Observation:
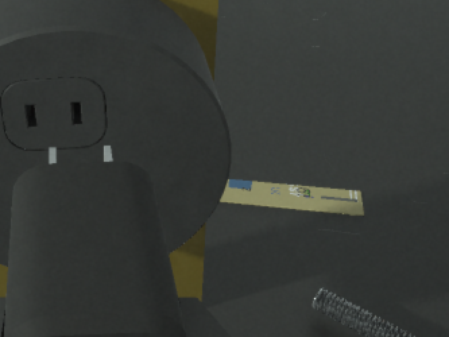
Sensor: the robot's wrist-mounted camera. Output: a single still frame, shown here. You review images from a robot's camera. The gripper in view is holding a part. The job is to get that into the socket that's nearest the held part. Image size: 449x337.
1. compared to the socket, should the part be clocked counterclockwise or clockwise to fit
counterclockwise
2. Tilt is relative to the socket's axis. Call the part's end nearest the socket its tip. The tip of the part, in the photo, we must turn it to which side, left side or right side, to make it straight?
right
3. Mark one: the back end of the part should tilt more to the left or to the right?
left
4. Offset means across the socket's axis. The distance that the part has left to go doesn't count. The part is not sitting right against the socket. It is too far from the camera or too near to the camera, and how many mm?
Too near to the camera, by 7.5 mm.
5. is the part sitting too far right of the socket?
yes
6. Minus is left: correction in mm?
-6.9 mm
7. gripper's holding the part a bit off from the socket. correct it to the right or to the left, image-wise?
to the left
